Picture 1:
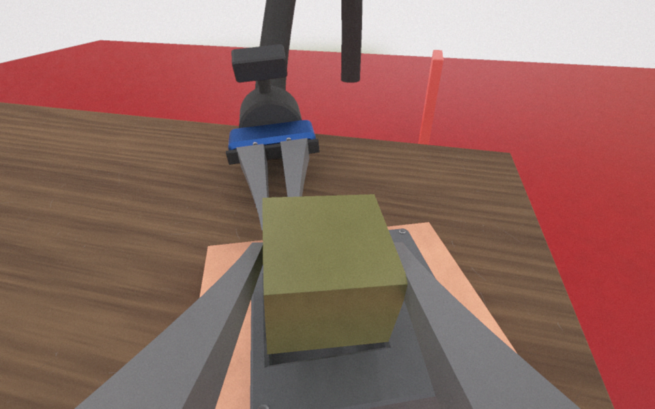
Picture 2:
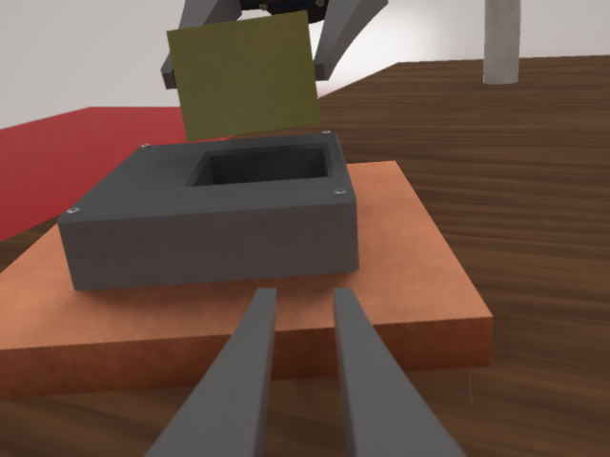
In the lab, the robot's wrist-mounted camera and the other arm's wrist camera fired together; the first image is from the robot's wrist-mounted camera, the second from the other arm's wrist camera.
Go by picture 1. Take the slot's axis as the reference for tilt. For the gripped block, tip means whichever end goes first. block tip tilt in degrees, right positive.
-4
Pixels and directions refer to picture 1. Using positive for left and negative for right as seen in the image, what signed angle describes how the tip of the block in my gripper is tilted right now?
4°
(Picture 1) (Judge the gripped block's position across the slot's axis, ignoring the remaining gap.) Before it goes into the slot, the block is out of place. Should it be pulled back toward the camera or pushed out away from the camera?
Pushed out
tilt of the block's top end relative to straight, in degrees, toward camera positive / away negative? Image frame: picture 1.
+6°
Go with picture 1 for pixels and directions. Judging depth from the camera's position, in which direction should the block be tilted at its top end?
Away from the camera's position
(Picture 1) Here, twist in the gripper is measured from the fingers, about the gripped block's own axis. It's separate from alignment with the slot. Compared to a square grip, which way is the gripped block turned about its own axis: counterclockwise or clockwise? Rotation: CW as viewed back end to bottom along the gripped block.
Counterclockwise
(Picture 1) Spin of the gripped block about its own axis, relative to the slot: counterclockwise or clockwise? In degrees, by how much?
Clockwise, 1°
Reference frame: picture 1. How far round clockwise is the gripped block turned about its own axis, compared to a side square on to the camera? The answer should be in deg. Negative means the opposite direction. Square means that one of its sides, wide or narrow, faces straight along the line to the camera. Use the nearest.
-13
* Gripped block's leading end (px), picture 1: (321, 296)
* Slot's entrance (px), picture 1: (319, 306)
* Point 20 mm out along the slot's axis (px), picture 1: (319, 279)
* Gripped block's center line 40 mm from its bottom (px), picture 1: (327, 238)
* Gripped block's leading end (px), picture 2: (260, 126)
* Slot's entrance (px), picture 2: (262, 162)
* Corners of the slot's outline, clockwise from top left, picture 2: (209, 151), (323, 143), (328, 175), (188, 185)
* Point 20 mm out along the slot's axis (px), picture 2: (258, 116)
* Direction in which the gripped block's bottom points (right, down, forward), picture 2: [0.13, 0.96, 0.26]
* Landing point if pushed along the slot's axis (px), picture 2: (263, 159)
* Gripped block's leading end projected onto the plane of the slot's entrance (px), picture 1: (321, 315)
